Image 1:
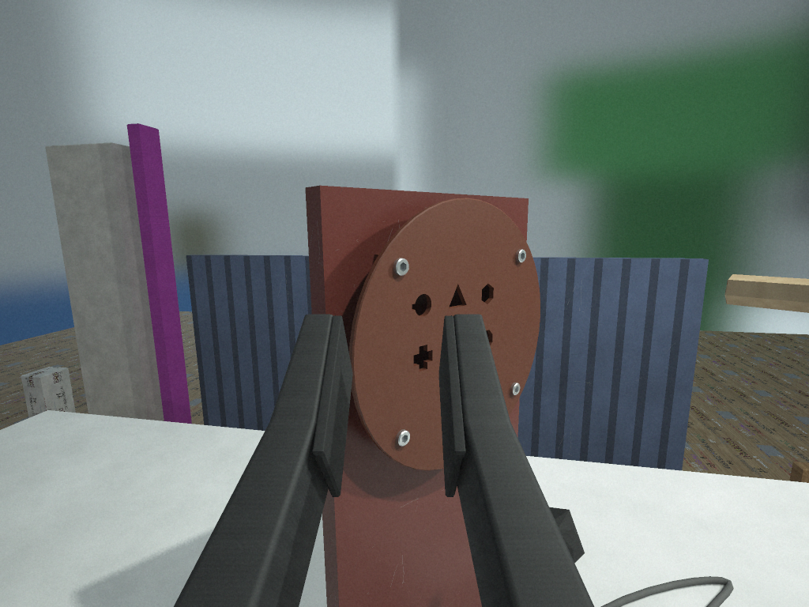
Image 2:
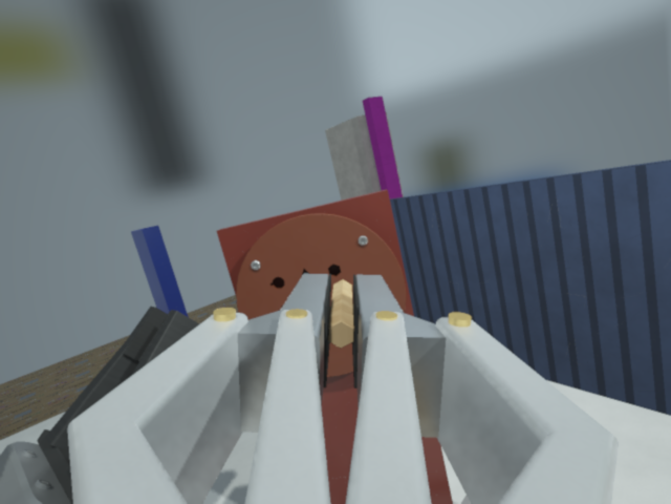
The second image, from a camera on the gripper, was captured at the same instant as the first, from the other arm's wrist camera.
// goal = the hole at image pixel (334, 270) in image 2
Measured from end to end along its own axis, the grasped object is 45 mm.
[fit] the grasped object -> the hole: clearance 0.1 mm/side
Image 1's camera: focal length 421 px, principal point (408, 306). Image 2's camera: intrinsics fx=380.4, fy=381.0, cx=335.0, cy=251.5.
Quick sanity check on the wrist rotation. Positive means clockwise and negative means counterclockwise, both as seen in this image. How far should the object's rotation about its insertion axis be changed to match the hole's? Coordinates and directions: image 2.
-14°
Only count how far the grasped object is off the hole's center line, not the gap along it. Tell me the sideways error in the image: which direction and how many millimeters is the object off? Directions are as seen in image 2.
Right, 5 mm
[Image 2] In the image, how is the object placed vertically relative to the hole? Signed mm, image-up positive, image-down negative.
+11 mm
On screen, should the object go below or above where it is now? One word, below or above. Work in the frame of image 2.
below
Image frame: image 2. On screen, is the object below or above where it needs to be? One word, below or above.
above
